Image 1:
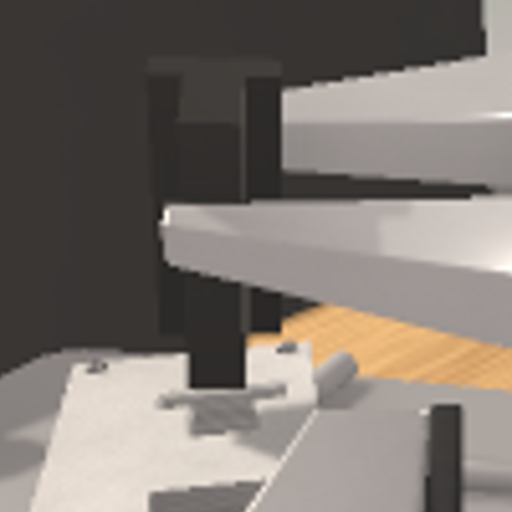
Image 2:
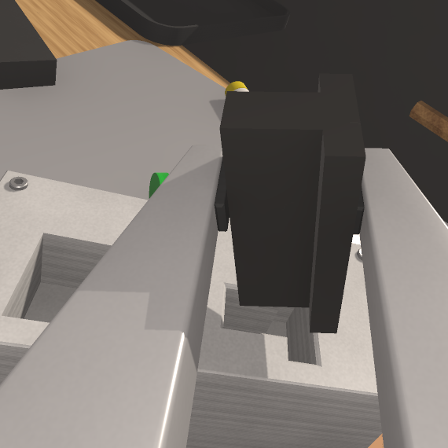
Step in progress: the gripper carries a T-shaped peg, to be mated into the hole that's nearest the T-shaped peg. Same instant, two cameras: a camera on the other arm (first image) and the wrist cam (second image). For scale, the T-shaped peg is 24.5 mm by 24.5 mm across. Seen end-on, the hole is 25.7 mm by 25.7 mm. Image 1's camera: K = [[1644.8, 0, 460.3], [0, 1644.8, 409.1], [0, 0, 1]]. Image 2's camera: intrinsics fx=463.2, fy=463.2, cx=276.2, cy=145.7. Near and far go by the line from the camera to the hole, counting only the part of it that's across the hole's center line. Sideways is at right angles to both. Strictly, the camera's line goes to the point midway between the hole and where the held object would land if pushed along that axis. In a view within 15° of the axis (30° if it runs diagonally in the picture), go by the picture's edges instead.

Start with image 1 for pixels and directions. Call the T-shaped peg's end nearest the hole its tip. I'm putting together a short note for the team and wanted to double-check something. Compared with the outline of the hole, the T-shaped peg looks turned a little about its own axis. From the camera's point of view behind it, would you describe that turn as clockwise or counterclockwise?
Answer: Clockwise
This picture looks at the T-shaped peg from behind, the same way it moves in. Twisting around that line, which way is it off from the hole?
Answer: Clockwise.
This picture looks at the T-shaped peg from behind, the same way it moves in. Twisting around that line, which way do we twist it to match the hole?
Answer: Counterclockwise.
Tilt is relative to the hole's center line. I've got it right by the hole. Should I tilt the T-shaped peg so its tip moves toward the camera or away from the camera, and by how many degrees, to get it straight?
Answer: Tip toward the camera, 19°
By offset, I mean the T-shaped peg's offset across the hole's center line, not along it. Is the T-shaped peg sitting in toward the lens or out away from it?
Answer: out
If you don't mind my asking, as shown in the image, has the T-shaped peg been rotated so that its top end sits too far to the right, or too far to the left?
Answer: Its top end sits 5° too far to the right.
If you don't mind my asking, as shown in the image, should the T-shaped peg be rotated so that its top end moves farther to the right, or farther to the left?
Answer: Its top end should move 5° farther to the left.
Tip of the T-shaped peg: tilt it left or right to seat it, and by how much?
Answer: Right by 5°
